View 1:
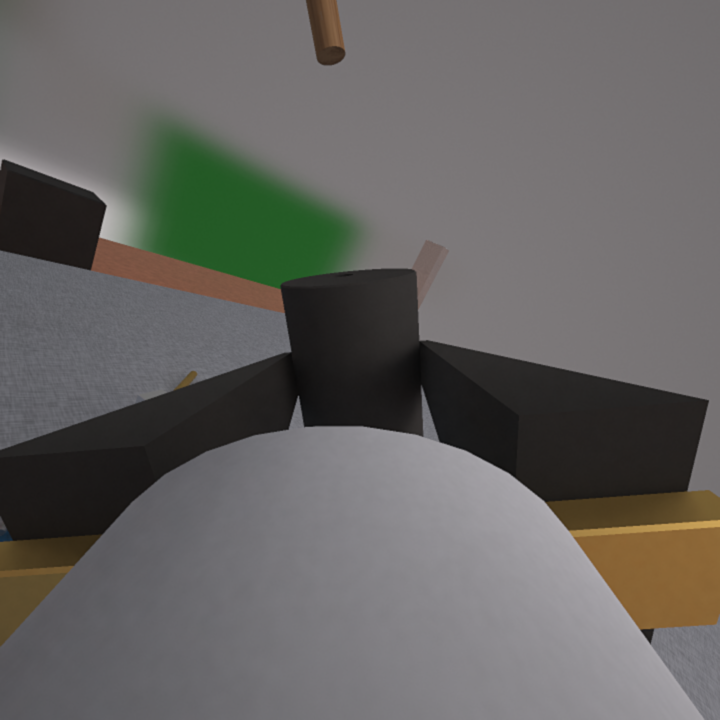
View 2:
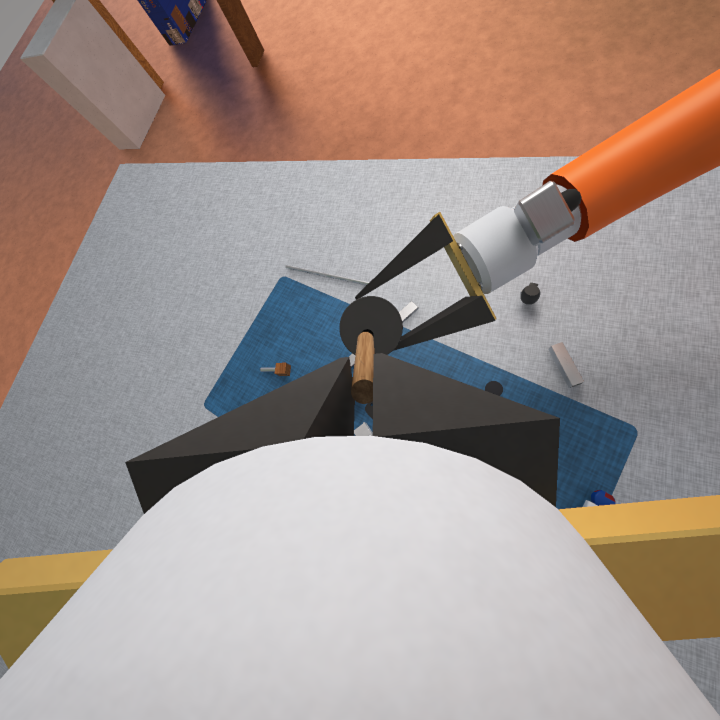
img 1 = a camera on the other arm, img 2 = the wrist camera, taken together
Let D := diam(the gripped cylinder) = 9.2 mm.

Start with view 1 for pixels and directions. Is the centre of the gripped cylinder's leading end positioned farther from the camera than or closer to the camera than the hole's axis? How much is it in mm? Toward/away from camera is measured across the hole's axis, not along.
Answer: Farther, 1.0 mm
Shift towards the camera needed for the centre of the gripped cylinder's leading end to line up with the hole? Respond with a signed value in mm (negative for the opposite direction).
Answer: +1.0
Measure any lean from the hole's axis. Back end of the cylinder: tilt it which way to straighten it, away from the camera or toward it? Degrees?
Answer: Toward the camera, 6°
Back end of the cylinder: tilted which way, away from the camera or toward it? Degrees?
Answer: Away from the camera, 6°
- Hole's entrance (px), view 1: x=340, y=275
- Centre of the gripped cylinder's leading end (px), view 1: x=331, y=56
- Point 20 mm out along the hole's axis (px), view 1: x=333, y=218
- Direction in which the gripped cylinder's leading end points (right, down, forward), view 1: [0.19, 0.96, 0.22]
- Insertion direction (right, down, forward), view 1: [0.09, 0.94, 0.32]
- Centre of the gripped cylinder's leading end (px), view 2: x=365, y=339
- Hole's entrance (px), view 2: x=367, y=335
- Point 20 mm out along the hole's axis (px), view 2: x=368, y=338
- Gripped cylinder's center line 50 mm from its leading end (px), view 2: x=364, y=366
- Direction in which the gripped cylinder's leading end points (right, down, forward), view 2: [0.01, -0.29, 0.96]
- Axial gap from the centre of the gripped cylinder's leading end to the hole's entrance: 66.9 mm
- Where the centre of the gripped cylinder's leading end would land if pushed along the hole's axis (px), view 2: x=362, y=331
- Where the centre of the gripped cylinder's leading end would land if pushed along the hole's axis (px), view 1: x=353, y=274
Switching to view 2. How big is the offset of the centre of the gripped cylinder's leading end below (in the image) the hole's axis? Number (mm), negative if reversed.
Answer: -3.4
